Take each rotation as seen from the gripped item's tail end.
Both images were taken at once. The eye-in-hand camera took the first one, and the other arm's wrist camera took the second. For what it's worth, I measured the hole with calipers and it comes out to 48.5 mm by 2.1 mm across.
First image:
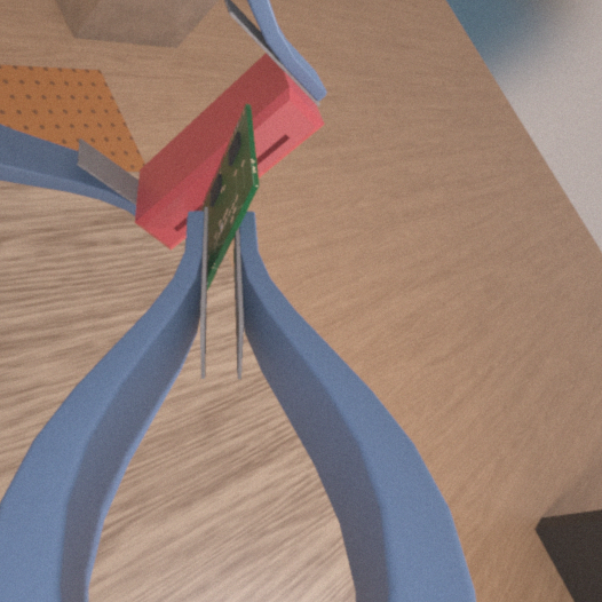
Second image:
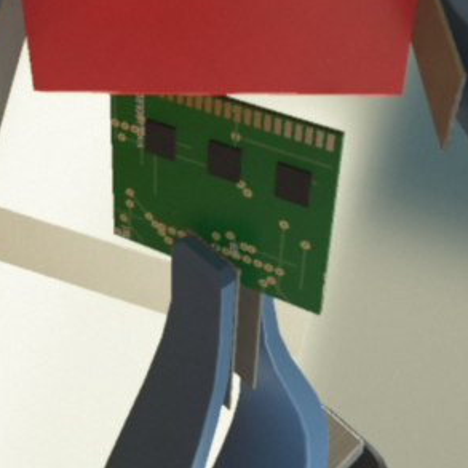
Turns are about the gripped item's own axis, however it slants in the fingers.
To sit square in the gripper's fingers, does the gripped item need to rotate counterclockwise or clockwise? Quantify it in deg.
21° counterclockwise
